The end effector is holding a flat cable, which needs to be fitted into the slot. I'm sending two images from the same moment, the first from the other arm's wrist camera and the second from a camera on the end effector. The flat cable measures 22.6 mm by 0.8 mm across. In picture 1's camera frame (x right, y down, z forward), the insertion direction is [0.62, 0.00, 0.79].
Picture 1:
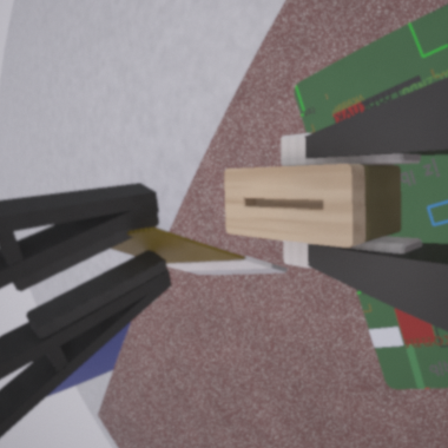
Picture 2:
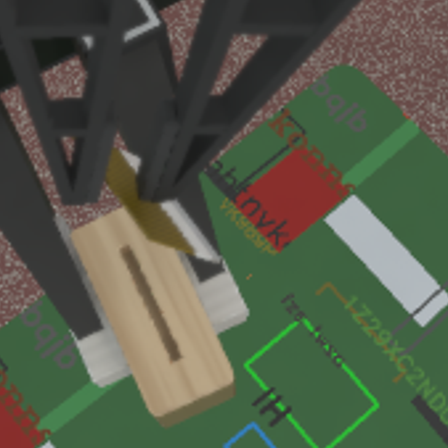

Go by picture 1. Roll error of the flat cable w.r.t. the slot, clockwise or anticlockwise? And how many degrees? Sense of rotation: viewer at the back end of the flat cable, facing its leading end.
10° anticlockwise
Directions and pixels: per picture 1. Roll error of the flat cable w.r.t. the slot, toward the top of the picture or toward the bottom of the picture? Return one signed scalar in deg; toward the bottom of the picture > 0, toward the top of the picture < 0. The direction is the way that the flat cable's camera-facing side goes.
-10
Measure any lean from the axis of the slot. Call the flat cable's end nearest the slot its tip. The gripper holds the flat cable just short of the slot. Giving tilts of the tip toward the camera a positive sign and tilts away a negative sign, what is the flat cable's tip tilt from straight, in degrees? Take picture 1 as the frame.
-5°
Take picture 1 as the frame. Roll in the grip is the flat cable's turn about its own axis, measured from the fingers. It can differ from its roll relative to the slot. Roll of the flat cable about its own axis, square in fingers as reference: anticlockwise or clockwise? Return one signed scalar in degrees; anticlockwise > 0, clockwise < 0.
32
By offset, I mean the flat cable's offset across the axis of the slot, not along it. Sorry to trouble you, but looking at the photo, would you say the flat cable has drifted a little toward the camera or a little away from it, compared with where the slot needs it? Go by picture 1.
toward
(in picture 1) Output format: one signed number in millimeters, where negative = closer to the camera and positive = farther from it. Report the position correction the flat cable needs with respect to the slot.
4.4
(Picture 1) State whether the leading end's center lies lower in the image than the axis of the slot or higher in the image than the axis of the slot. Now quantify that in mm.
12.4 mm lower
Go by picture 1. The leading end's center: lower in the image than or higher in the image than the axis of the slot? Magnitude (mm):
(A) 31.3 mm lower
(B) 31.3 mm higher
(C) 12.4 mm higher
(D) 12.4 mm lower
D
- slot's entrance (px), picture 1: [279, 203]
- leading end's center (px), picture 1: [239, 272]
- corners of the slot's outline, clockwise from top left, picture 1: [243, 197], [322, 199], [322, 210], [244, 206]
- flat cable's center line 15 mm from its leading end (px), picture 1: [173, 253]
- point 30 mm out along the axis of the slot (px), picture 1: [165, 213]
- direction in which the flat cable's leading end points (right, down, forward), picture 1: [0.57, 0.36, 0.74]
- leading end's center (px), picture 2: [181, 210]
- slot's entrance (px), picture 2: [150, 302]
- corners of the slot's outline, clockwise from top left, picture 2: [118, 248], [129, 244], [182, 357], [171, 362]
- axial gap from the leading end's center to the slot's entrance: 19.0 mm
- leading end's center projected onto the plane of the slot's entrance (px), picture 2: [189, 244]
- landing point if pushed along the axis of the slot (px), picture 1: [304, 256]
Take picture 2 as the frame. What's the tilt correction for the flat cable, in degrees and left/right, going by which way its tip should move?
21° left
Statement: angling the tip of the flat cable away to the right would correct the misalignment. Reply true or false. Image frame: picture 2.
false
